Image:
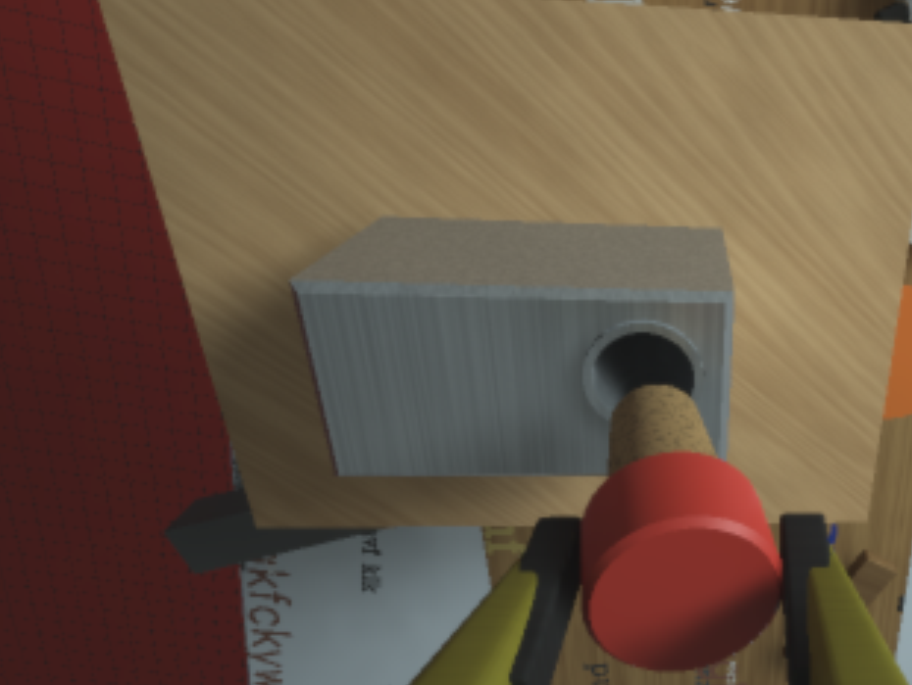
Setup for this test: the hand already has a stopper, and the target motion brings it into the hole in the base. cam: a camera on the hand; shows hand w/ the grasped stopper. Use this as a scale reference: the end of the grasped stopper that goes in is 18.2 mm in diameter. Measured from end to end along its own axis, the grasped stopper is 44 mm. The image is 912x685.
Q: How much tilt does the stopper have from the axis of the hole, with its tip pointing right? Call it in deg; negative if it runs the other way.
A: -7
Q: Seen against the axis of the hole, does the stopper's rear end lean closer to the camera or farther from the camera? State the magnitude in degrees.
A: 1 degree farther
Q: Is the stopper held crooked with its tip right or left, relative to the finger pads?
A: left
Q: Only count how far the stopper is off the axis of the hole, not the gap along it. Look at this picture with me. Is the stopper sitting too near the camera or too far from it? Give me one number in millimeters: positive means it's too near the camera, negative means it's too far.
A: -3.3 mm
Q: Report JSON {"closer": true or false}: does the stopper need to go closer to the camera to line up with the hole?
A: {"closer": true}
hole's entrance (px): (643, 379)
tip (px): (655, 424)
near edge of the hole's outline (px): (647, 332)
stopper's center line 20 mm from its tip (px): (667, 490)
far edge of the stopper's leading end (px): (652, 461)
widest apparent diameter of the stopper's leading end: 90 px
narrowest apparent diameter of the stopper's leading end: 76 px
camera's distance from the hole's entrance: 14.0 cm
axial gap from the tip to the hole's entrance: 10.7 mm
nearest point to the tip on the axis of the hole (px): (641, 406)
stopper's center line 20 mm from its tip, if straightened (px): (651, 488)
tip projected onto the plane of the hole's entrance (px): (657, 396)
